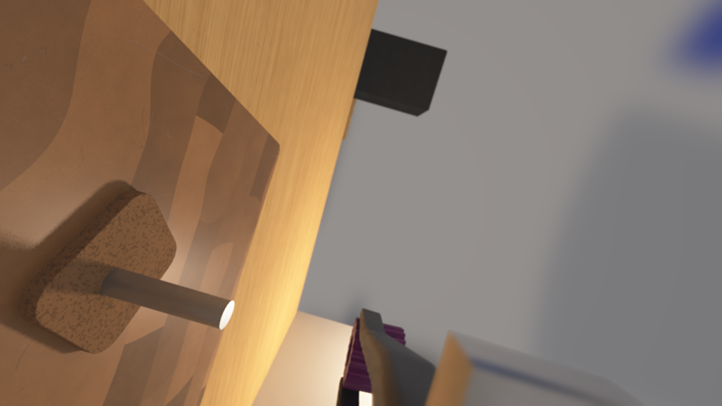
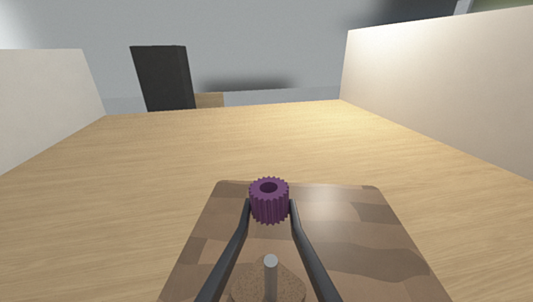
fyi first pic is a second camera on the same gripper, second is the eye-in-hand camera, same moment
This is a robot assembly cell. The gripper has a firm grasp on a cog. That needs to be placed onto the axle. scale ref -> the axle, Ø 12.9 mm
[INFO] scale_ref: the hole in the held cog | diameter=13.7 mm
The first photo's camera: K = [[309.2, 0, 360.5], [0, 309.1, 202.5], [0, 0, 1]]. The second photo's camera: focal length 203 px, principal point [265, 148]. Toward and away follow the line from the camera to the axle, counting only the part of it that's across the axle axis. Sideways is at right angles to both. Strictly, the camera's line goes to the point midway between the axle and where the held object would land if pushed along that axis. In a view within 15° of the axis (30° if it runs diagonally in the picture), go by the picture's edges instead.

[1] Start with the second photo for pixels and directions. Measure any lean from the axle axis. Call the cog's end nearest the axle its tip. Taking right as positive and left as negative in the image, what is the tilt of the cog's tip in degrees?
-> 3°
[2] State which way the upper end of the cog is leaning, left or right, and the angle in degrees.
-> Left, 3 degrees
